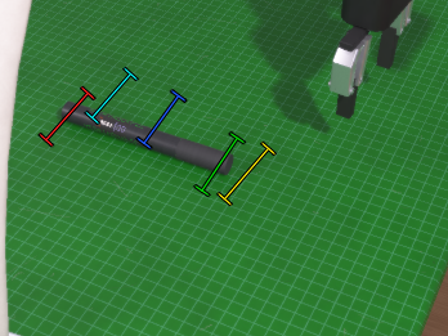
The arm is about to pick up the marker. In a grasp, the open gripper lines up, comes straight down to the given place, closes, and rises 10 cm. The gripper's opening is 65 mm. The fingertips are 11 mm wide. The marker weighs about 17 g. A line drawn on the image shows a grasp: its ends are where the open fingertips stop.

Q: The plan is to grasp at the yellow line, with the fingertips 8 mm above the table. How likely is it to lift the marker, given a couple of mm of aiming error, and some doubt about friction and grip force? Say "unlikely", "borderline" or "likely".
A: unlikely
